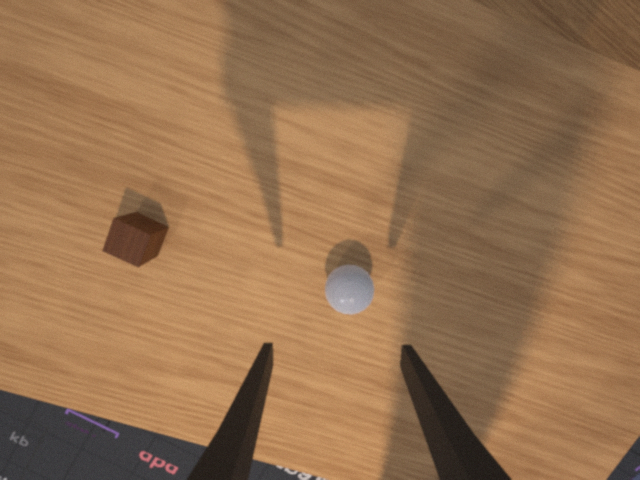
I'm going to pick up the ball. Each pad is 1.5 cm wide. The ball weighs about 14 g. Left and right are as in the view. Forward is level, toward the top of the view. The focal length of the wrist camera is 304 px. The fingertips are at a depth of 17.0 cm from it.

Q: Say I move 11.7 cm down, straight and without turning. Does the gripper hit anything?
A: Yes.
